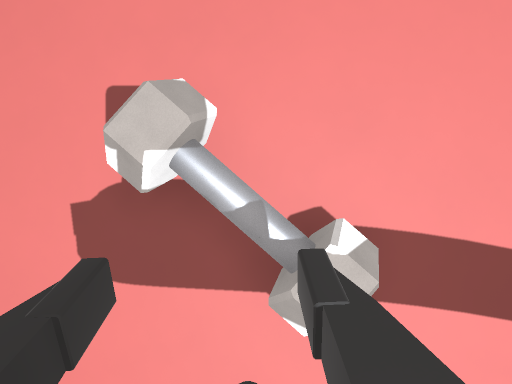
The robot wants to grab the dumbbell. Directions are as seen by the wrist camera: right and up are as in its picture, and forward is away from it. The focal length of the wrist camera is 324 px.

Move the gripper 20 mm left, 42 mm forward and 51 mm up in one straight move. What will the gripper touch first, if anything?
Nothing

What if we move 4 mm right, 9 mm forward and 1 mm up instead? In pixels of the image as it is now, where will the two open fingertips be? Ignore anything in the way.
[131, 272] and [304, 264]

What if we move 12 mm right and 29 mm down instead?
[146, 357] and [330, 348]

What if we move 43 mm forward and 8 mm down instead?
[150, 273] and [286, 267]

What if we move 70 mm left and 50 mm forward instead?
[23, 254] and [154, 248]
